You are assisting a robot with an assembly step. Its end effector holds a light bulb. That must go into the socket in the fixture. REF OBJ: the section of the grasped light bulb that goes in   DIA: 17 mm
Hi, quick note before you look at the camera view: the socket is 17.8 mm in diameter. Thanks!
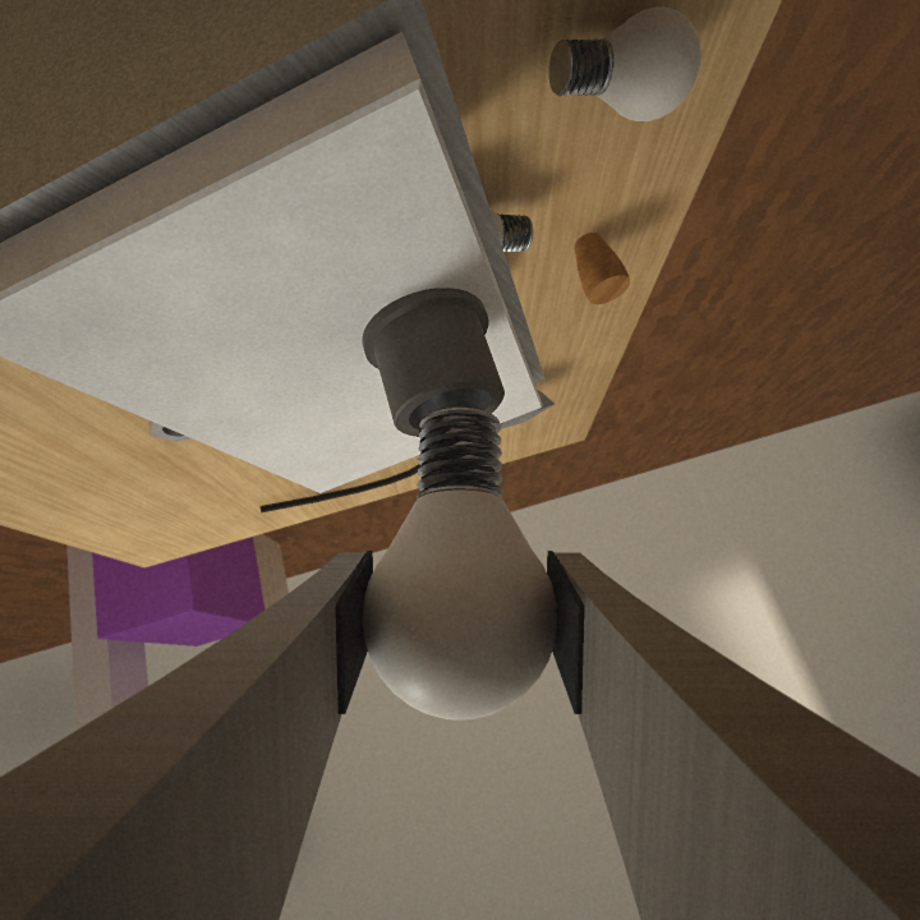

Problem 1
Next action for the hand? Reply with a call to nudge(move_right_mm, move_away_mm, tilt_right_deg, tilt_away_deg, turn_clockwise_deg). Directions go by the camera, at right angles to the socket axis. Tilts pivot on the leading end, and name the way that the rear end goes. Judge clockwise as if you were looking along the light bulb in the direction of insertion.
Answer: nudge(-1.1, 0.9, 16, 2, 0)
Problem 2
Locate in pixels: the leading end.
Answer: (459, 422)
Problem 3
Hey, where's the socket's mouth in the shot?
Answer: (450, 410)
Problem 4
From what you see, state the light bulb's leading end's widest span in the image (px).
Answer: 75 px
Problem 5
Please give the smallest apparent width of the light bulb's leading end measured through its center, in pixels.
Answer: 31 px
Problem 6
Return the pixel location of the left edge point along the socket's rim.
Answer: (409, 423)
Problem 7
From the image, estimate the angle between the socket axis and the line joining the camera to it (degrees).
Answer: 65 deg
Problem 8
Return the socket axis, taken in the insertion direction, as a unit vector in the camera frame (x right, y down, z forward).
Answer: [-0.28, -0.90, 0.34]
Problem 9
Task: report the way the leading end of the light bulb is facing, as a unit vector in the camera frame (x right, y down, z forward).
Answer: [0.00, -0.94, 0.35]
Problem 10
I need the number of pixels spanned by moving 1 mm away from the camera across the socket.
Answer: 2.0
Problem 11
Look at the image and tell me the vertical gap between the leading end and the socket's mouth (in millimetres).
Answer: 3.6 mm
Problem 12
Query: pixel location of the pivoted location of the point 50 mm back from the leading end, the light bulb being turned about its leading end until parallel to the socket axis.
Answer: (540, 674)
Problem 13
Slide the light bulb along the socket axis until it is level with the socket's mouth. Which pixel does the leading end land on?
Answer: (455, 407)
